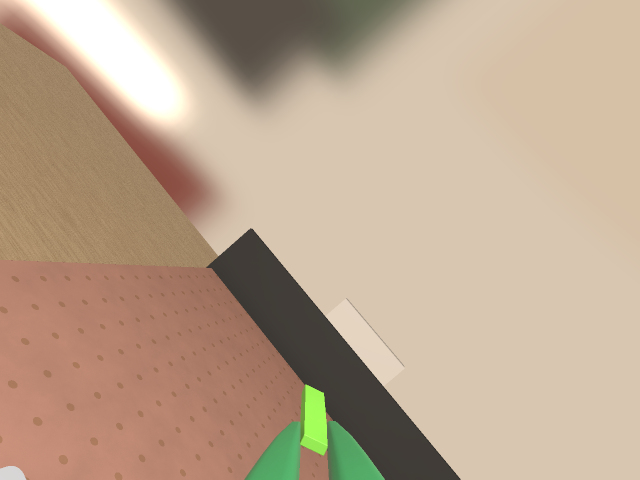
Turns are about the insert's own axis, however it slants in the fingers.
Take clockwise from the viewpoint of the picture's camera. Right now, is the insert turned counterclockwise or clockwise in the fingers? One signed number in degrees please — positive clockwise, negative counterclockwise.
+27

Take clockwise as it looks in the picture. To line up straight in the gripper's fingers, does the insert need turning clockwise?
no

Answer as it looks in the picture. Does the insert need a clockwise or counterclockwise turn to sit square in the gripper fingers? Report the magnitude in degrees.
27 degrees counterclockwise

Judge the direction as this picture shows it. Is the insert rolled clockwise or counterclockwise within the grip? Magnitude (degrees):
27 degrees clockwise
